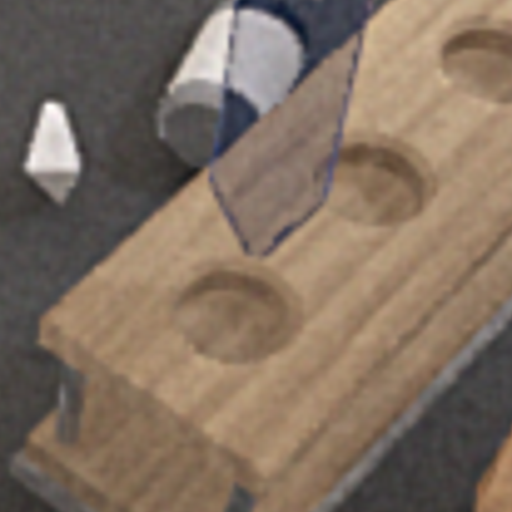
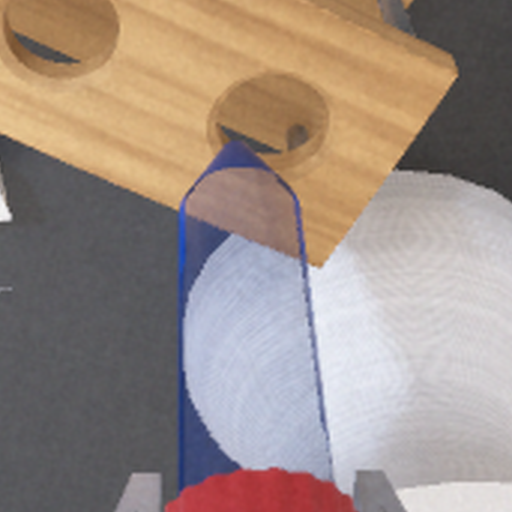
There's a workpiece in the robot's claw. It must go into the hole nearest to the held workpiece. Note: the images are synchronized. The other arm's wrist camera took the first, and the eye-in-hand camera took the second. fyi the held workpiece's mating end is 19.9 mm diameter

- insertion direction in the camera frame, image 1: [0.00, 0.55, 0.83]
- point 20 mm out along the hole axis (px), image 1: (254, 239)
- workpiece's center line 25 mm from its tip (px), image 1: (275, 152)
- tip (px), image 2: (235, 151)
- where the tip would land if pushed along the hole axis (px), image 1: (248, 281)
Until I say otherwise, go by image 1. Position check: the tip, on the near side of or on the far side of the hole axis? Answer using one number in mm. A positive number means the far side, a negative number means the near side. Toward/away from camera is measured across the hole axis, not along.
7.2
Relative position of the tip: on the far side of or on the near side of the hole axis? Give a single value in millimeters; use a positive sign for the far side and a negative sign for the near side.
7.2
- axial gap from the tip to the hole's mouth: 9.5 mm
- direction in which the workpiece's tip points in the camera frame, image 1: [0.05, 0.56, 0.83]
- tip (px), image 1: (257, 248)
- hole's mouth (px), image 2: (273, 129)
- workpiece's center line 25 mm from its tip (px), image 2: (241, 244)
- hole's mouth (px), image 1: (235, 310)
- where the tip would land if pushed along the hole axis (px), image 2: (234, 123)
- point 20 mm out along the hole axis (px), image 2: (280, 191)
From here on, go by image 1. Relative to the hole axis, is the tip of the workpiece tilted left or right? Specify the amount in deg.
3° right
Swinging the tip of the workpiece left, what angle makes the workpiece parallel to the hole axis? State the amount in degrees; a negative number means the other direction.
3
